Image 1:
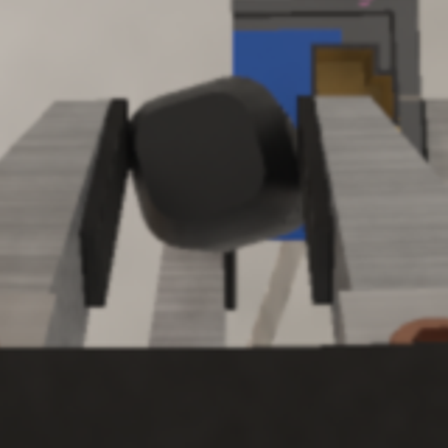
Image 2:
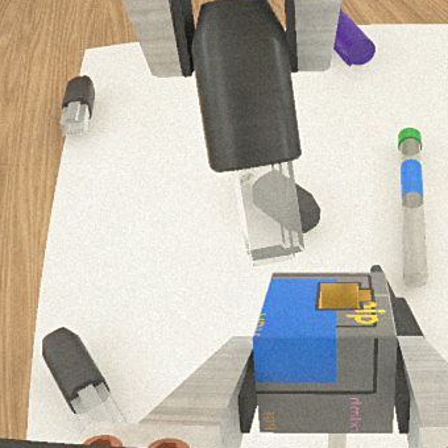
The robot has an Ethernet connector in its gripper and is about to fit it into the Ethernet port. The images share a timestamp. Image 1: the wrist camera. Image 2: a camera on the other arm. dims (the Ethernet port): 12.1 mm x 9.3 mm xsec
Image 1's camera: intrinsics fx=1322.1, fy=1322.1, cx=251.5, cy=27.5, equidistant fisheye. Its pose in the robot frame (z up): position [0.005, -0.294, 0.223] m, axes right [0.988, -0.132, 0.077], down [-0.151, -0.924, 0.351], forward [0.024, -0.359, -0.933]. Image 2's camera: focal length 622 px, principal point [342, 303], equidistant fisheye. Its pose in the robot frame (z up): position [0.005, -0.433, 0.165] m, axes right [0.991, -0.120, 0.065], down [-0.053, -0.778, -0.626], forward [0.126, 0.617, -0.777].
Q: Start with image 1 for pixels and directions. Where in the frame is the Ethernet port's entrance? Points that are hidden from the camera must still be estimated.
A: [346, 98]

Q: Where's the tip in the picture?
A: [256, 187]

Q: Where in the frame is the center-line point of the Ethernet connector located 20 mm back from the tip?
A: [232, 174]

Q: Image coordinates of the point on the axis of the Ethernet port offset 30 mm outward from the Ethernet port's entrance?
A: [368, 74]

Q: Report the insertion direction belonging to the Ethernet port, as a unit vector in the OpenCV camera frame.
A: [0.00, 0.13, 0.99]

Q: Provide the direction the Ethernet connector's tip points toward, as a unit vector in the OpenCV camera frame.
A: [0.12, 0.18, 0.98]

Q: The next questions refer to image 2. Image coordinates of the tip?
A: [269, 254]

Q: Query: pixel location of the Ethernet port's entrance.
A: [339, 295]

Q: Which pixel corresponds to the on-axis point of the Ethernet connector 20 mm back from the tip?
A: [250, 131]

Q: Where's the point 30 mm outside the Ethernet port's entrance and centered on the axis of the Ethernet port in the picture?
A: [339, 131]

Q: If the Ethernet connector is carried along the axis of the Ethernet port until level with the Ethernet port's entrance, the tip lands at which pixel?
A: [272, 319]

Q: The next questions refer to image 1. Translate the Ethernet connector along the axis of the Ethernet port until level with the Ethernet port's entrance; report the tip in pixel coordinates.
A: [255, 188]

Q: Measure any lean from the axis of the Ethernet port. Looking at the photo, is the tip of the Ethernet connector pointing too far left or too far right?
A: It's pointing too far right.

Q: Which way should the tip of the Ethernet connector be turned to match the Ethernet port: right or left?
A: Left

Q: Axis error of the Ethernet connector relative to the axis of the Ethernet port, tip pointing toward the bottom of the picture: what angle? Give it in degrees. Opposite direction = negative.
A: +3

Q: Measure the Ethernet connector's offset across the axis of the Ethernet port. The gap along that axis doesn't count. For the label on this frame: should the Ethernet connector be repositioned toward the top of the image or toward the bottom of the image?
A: Top

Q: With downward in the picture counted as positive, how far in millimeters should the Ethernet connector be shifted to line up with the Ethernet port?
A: -11.0 mm

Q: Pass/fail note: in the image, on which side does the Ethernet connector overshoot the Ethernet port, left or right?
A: Left

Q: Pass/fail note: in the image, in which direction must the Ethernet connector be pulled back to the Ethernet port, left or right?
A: Right

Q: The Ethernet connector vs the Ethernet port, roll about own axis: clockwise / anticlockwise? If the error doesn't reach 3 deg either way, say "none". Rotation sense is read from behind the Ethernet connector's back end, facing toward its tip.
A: Anticlockwise

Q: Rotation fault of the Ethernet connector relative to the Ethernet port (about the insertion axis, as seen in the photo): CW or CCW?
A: CCW

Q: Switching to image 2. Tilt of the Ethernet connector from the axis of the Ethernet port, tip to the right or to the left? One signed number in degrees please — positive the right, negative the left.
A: +7

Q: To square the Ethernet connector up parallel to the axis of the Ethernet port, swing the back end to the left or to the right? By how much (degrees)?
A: 7 deg right
